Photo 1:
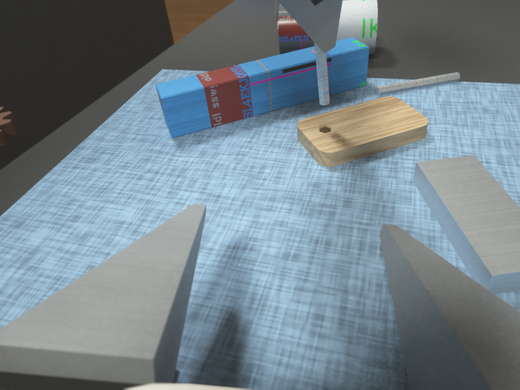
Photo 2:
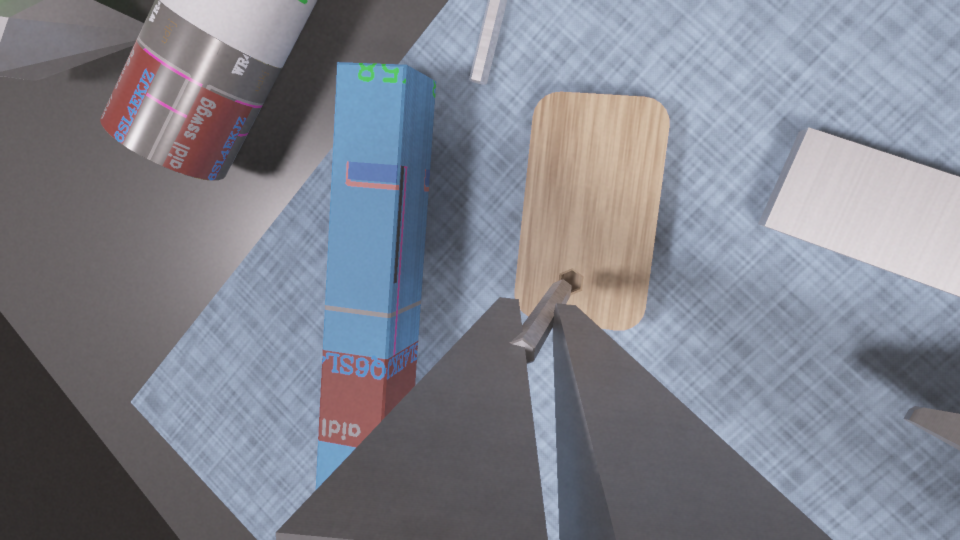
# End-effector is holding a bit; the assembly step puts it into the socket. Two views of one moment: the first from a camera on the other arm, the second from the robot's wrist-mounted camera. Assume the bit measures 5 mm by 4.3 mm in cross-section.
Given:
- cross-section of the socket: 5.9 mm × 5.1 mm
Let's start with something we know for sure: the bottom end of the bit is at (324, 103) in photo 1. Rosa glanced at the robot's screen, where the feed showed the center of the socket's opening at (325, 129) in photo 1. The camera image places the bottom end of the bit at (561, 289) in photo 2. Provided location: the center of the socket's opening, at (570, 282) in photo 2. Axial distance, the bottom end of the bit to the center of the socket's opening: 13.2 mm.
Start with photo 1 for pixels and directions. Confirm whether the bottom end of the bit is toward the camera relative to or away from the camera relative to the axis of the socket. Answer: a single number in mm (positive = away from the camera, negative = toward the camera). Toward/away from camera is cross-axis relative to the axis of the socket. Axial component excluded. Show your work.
Leading end at (324, 103), socket at (325, 129)
Gap along the axis ≈ 13.2 mm
Pushed straight in, it lands at (324, 128)
Its miss has a component of 0.5 px away from the camera
Scale that way ≈ 1.13 px/mm
Offset = 0.5 / 1.13 = 0.4 mm
=> 0.4

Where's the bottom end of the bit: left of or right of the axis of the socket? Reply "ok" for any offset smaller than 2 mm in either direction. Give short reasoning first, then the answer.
Leading end at (324, 103), socket at (325, 129)
Gap along the axis ≈ 13.2 mm
Pushed straight in, it lands at (324, 128)
Its miss has a component of 0.9 px left
Scale that way ≈ 2.16 px/mm
Offset = 0.9 / 2.16 = 0.4 mm
=> ok

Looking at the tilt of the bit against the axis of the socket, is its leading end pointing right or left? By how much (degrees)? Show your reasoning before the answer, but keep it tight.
Leading end at (324, 103)
20 mm back along its center line: (321, 60)
If it were straight, that would be at (325, 59)
The difference has a component of 3.8 px left
At about 2.43 px/mm, that's 3.8 / 2.43 = 1.6 mm
Its rear end leans asin(1.6 / 20) = 5° that way, so its leading end points right
=> Right, 5°

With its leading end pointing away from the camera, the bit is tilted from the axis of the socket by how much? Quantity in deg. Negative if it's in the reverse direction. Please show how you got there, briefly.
If it were straight, the bit would be seen about 62° from end-on
It's seen about 60° from end-on
Its rear end leans 62 - 60 = 2° toward the camera, so its leading end points away from the camera
=> 2

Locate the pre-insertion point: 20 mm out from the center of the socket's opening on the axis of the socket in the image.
(325, 89)

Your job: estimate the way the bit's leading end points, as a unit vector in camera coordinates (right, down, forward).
[0.17, 0.74, 0.66]

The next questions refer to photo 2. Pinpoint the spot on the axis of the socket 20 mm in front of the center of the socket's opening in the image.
(560, 292)

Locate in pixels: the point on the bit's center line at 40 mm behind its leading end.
(529, 338)

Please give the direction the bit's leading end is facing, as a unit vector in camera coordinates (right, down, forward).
[0.26, -0.18, 0.95]

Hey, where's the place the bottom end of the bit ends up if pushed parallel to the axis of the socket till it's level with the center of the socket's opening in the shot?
(568, 282)
